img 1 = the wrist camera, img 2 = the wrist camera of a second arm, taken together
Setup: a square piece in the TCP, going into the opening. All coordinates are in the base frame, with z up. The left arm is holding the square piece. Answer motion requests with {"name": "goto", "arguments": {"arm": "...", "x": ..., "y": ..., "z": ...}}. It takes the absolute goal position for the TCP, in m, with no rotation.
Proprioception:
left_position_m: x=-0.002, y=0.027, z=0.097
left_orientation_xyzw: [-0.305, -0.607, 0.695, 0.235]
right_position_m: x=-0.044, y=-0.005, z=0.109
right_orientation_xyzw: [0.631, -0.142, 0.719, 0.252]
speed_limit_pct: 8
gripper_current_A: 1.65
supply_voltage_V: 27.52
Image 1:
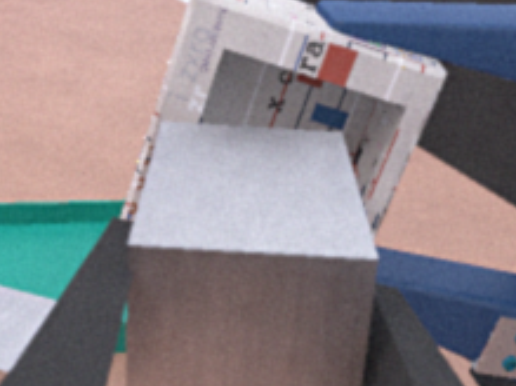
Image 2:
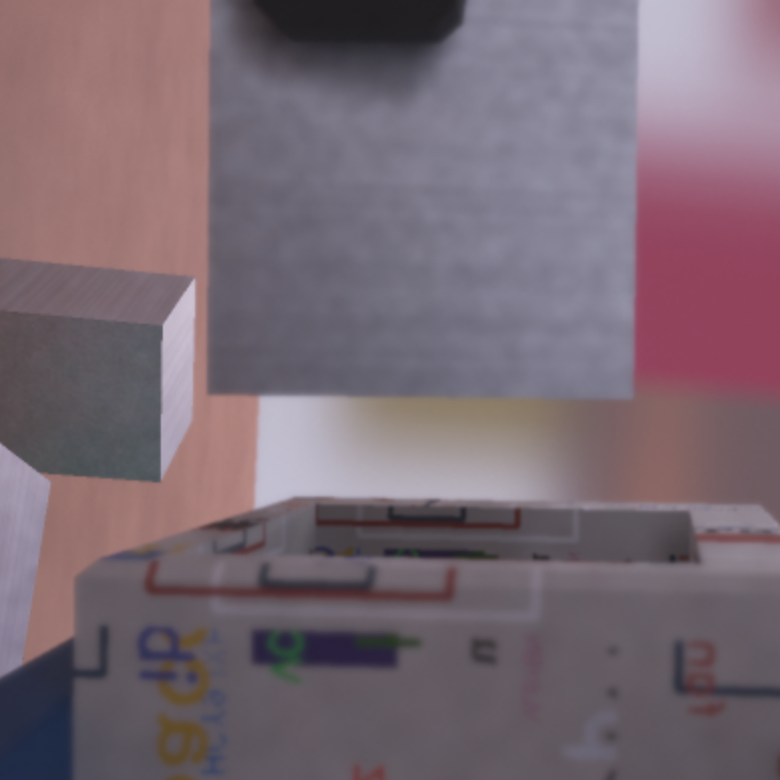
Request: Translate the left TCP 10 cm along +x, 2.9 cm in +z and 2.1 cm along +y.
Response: {"name": "goto", "arguments": {"arm": "left", "x": 0.098, "y": 0.048, "z": 0.126}}
